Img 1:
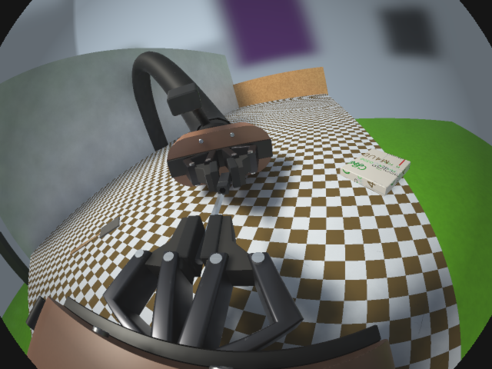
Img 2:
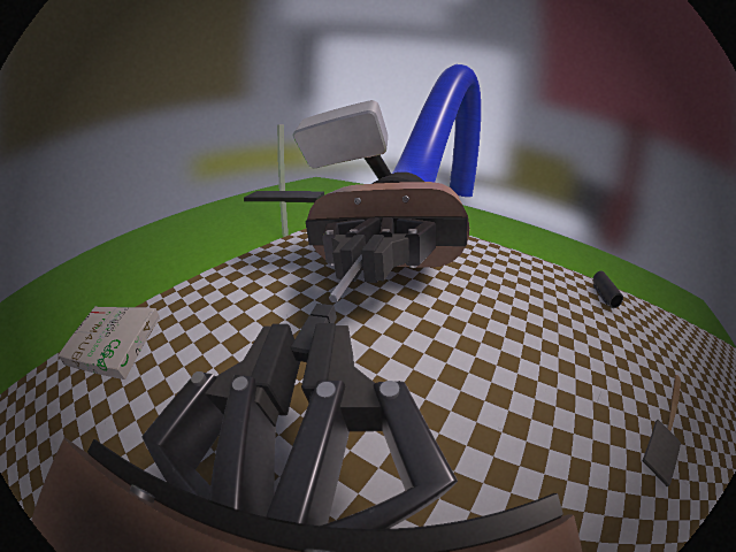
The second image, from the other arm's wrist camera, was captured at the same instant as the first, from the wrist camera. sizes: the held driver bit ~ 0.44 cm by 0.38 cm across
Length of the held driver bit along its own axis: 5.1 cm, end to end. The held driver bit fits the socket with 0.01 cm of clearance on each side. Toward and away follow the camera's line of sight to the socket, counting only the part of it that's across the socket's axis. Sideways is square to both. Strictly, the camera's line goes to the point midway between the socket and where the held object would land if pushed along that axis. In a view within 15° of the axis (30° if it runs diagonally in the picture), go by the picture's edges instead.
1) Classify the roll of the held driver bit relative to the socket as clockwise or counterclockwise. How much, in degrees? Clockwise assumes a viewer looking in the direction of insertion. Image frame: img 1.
Unclear from this view: probably between 8° clockwise and 22° counterclockwise. A closer look or another angle would help.

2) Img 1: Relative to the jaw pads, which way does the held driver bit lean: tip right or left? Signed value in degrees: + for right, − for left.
4

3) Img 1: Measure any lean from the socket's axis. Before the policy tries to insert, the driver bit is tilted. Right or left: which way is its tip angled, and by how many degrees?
Right, 3 degrees

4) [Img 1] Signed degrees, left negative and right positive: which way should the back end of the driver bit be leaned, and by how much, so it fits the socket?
+3°

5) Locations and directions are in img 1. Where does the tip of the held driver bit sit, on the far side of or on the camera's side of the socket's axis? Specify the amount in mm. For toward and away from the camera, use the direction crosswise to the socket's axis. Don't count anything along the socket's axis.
0.1 mm to the camera's side

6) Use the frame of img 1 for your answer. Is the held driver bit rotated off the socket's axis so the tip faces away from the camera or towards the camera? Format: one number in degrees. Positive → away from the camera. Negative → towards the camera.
-4

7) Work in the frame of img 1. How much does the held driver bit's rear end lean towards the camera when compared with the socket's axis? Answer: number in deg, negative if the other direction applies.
-4
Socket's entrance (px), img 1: (222, 190)
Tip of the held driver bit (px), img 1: (221, 196)
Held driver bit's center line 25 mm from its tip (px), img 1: (211, 222)
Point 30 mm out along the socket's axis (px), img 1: (215, 217)
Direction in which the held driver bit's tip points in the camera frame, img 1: [0.08, -0.48, 0.87]
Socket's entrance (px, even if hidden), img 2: (326, 311)
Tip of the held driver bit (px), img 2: (333, 299)
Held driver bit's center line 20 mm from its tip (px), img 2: (350, 275)
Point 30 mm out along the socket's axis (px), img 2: (348, 271)
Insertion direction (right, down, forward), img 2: [-0.23, 0.52, -0.82]
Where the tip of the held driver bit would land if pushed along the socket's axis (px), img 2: (326, 311)
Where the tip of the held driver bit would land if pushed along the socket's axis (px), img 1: (222, 190)
